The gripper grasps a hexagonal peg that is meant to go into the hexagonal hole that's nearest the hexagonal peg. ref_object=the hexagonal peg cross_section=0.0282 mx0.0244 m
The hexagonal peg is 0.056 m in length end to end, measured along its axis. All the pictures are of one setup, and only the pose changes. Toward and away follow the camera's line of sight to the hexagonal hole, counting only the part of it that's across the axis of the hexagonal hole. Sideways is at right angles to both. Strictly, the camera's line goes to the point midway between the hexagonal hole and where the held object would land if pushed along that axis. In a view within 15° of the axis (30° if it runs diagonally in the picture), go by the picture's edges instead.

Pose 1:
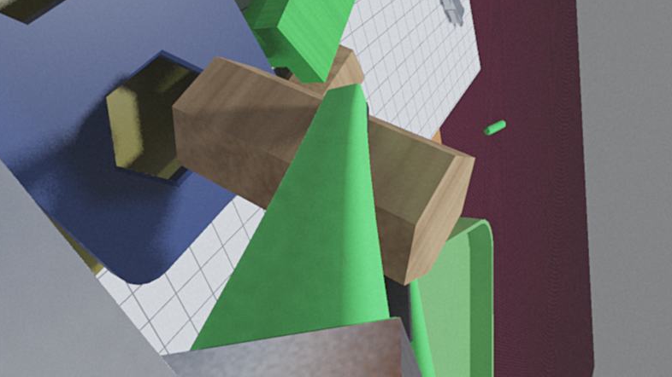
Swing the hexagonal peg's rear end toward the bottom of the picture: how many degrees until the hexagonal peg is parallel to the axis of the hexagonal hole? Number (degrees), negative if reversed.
-10.6
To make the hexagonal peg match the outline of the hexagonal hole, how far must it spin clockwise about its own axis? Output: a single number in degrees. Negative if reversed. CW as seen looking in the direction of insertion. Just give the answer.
+9.9
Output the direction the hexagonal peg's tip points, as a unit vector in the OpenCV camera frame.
[-0.85, -0.36, 0.39]
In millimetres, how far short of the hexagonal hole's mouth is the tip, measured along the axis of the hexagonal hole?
18.2 mm

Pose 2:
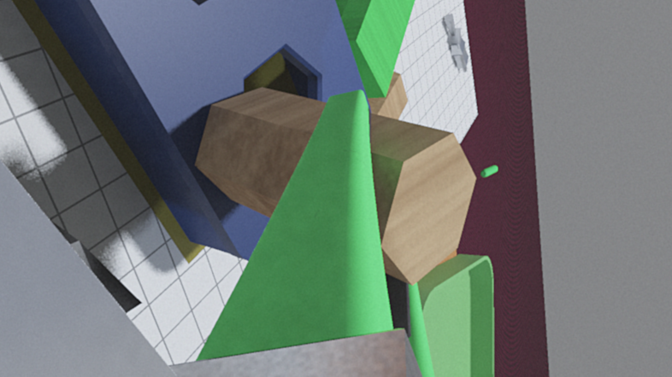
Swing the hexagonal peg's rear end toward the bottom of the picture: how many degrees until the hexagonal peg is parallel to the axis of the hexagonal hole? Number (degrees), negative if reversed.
-6.4
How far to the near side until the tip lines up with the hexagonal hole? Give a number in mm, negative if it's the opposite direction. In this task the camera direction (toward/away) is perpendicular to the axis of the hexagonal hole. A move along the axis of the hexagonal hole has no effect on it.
-14.7
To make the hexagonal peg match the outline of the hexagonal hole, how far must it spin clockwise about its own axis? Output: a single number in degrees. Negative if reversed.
-15.4
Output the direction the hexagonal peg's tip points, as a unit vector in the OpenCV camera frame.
[-0.75, -0.19, 0.63]
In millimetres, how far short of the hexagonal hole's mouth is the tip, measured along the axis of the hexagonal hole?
2.3 mm

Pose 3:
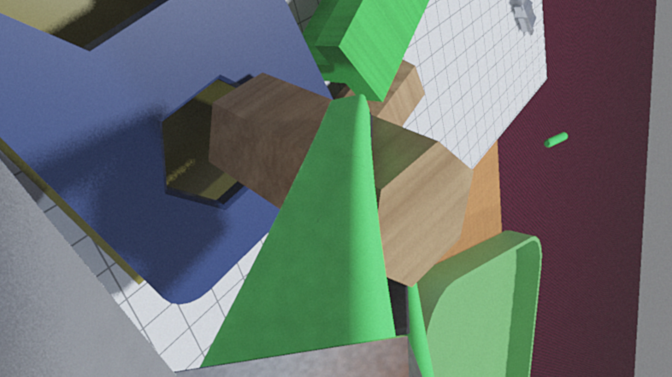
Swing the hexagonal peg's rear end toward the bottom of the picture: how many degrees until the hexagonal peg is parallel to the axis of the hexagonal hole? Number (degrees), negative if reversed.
-2.9
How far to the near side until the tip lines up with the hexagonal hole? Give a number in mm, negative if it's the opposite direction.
+4.7
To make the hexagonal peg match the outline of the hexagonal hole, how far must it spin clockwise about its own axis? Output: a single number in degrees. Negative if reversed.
-6.1
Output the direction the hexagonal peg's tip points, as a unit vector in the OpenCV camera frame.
[-0.69, -0.28, 0.67]
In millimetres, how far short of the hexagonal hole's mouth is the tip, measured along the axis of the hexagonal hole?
2.9 mm

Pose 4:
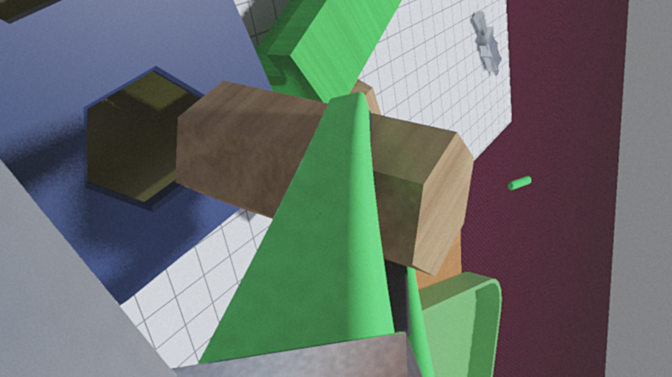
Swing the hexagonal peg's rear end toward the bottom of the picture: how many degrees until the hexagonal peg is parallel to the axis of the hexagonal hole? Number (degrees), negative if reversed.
+5.8
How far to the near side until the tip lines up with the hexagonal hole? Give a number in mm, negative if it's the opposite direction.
+8.1
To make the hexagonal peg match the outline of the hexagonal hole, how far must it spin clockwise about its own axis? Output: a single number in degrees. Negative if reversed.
0.0
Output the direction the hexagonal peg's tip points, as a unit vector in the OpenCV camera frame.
[-0.87, -0.20, 0.44]
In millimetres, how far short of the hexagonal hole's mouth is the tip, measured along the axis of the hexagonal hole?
11.0 mm

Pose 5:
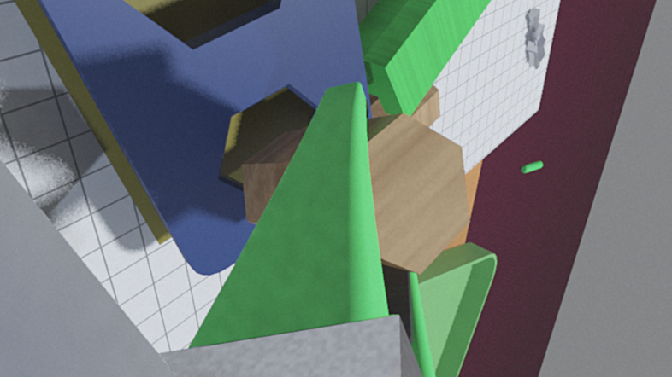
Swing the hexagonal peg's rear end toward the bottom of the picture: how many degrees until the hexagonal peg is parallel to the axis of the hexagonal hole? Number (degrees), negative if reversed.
+13.8
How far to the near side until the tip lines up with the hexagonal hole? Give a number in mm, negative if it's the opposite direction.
+5.1
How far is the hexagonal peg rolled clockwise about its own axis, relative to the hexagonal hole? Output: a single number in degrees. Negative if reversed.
-4.3
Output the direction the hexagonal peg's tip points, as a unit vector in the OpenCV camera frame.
[-0.52, 0.06, 0.85]
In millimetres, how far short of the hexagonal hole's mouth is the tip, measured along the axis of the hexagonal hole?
9.2 mm

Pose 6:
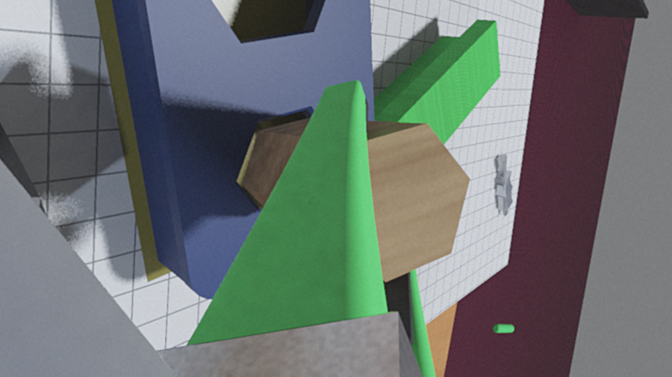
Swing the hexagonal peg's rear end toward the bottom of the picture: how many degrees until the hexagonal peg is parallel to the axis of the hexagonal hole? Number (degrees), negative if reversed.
+2.6
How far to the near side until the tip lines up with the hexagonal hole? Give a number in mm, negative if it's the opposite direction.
-4.4
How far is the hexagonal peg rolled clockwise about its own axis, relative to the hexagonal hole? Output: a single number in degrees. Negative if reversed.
-1.4
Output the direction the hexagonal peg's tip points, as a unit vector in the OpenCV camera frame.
[-0.49, -0.04, 0.87]
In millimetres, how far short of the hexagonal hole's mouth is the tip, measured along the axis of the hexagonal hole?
7.5 mm

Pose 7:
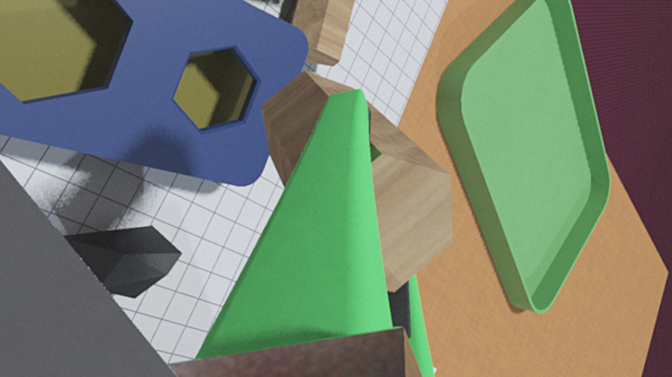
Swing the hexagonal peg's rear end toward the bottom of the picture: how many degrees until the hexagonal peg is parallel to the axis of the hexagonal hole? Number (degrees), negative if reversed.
-12.7
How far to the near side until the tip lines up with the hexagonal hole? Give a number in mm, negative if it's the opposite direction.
-7.5
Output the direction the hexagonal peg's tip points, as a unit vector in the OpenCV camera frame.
[-0.35, -0.34, 0.87]
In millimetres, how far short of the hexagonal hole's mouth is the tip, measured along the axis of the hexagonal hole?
66.3 mm

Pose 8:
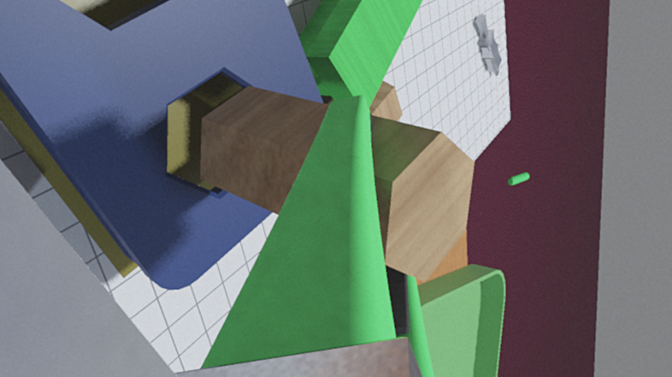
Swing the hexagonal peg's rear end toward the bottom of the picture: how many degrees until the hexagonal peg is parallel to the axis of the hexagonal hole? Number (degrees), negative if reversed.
0.0
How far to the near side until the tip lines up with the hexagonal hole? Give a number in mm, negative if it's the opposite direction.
0.0
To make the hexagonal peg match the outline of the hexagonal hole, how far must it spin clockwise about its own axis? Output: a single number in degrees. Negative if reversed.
0.0
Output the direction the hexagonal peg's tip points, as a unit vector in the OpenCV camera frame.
[-0.75, -0.19, 0.63]
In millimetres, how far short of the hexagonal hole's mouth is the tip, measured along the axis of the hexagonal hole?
10.6 mm
